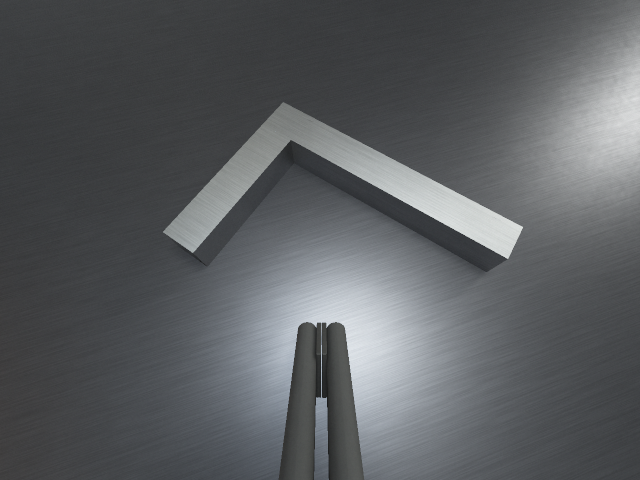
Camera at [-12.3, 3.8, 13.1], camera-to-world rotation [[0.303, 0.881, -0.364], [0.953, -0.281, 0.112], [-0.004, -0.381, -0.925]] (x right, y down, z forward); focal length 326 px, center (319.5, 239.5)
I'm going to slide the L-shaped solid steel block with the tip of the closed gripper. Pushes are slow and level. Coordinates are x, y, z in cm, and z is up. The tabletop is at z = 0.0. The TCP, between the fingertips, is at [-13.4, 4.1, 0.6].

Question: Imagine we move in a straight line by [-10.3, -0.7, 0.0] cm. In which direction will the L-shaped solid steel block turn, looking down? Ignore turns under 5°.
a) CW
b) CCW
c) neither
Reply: a

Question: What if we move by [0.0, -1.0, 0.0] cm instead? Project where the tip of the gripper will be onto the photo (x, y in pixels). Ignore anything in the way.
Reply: [294, 351]

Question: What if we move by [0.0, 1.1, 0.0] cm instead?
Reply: [350, 332]

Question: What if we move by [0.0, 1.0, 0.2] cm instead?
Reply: [348, 332]

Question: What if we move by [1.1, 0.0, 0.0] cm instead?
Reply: [331, 374]
